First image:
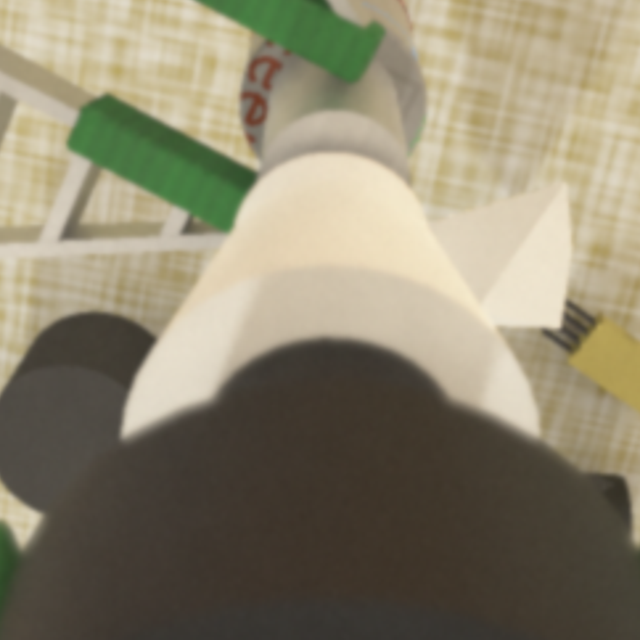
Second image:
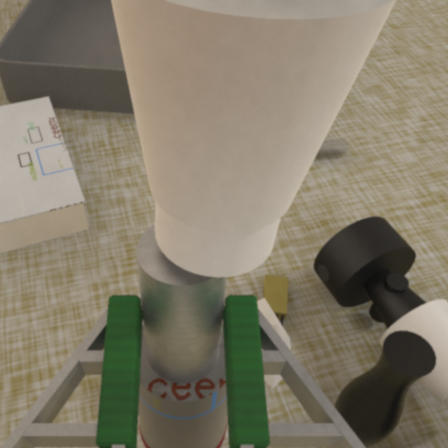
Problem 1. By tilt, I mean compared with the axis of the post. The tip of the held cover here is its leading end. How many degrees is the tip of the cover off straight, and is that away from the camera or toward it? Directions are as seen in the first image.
3°, toward the camera

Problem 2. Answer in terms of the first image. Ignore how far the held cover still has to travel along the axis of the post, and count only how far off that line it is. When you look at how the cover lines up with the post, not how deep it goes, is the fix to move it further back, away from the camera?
No

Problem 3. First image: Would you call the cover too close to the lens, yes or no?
No

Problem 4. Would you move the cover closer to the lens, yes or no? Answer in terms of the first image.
Yes
